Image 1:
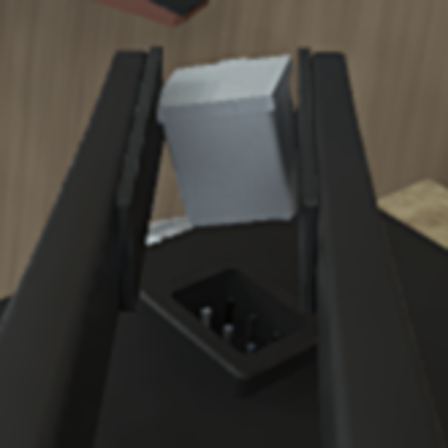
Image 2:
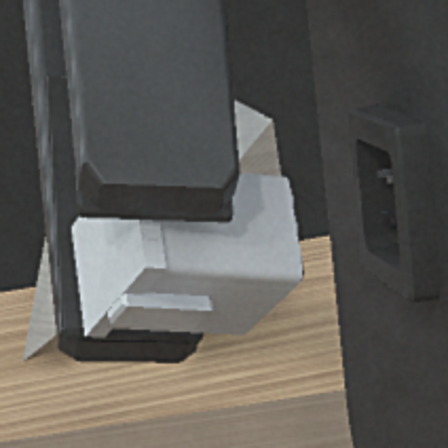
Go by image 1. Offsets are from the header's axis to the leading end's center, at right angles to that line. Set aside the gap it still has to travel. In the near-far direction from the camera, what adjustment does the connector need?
Move it nearer the camera.
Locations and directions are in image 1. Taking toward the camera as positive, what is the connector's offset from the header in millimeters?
-4.8 mm
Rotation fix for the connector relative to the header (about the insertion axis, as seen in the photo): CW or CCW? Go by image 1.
CW
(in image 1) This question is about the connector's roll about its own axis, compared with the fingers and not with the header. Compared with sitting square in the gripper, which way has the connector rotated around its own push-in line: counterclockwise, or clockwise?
It has rotated clockwise, by 13 degrees.
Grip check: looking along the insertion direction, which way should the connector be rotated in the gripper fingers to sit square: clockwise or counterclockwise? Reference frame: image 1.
Counterclockwise
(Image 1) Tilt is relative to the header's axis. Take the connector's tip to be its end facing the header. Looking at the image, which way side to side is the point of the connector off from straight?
Right
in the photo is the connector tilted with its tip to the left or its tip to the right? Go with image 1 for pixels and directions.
right
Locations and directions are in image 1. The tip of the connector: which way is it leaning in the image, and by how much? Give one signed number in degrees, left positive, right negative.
-20°
